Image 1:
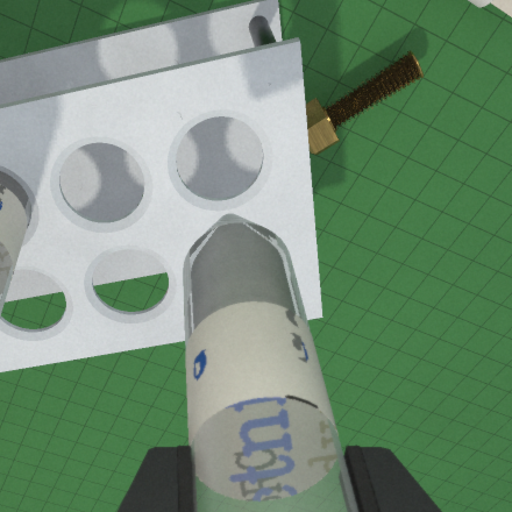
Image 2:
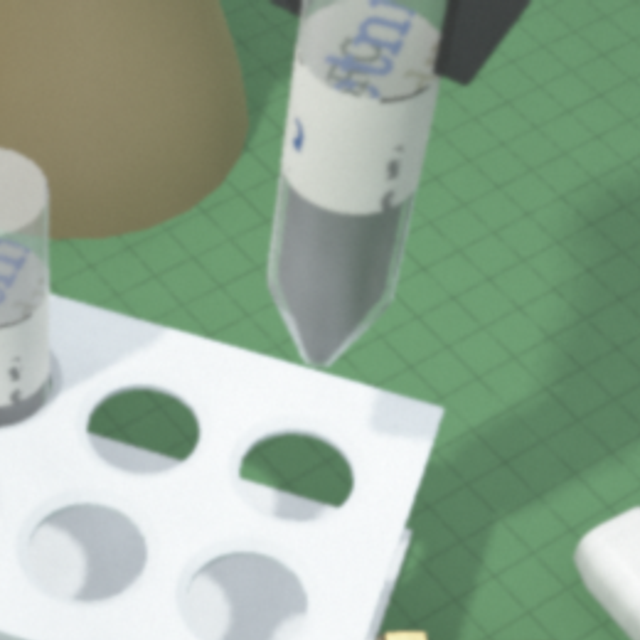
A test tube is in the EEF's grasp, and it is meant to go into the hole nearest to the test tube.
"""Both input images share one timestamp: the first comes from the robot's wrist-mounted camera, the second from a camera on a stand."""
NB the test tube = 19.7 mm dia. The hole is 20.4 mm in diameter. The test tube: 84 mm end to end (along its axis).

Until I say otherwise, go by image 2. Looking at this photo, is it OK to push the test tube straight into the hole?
Yes. It's lined up and straight, so slide it straight in.
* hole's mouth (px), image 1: [219, 162]
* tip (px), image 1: [229, 224]
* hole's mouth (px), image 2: [297, 469]
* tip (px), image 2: [318, 356]
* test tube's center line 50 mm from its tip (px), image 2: [358, 120]
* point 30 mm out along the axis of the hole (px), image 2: [317, 355]
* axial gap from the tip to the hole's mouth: 29.8 mm
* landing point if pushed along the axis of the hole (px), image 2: [299, 469]
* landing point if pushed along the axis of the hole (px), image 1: [220, 162]
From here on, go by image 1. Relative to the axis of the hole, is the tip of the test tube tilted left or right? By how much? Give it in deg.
0 degrees
